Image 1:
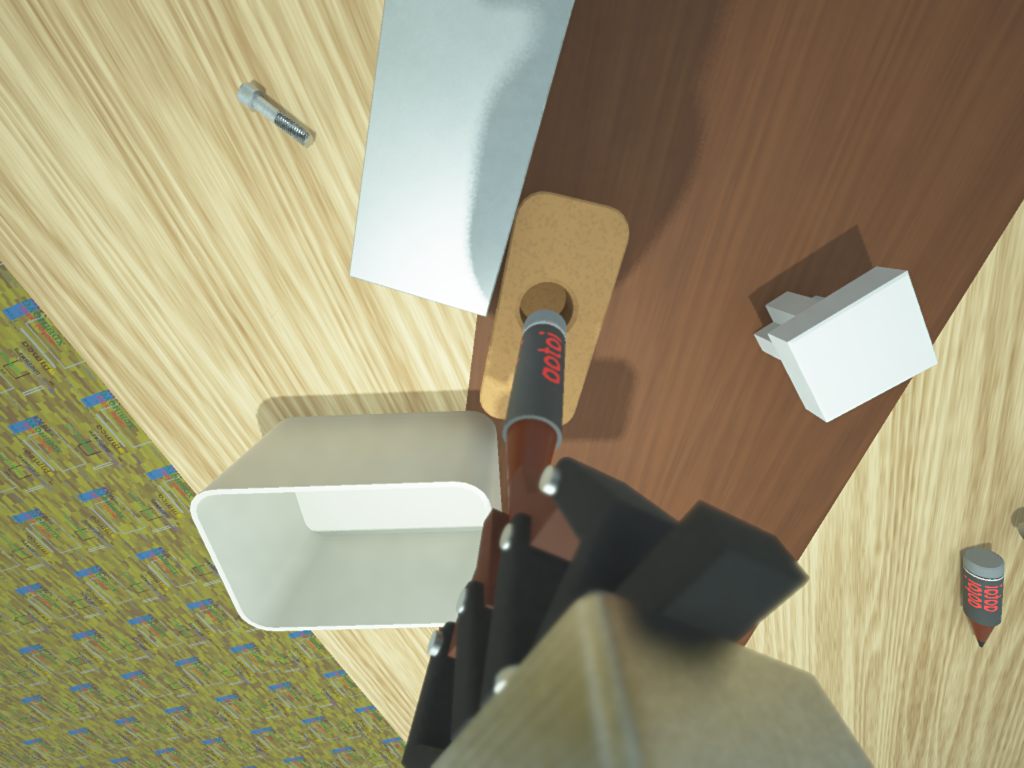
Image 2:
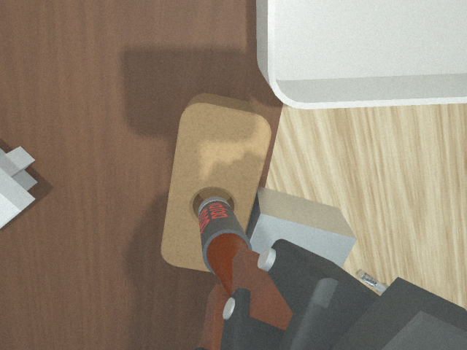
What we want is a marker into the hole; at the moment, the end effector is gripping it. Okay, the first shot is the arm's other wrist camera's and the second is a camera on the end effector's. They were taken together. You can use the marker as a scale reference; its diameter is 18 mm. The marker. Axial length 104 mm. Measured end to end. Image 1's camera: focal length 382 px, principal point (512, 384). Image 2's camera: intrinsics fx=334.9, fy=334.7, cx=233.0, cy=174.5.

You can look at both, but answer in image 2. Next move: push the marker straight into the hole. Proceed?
Not yet. Swing the marker's back end 6° to the left and 17° further from the camera, pivoting on its leading end. Move the marker 4.6 mm further from the camera. Then push it straight in.
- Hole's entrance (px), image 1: (546, 310)
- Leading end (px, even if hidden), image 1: (545, 327)
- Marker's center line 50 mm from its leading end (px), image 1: (535, 406)
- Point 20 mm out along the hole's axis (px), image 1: (550, 321)
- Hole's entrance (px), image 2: (213, 208)
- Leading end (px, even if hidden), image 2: (214, 212)
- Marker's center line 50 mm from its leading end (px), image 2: (224, 241)
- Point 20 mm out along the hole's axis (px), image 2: (211, 227)
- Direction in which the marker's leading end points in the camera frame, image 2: [-0.13, -0.13, 0.98]
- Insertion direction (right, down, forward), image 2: [0.00, -0.40, 0.92]
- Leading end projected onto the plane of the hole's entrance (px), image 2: (215, 201)
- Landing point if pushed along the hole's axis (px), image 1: (543, 320)

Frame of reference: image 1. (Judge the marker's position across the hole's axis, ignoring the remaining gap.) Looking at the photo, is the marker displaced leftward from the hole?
Yes
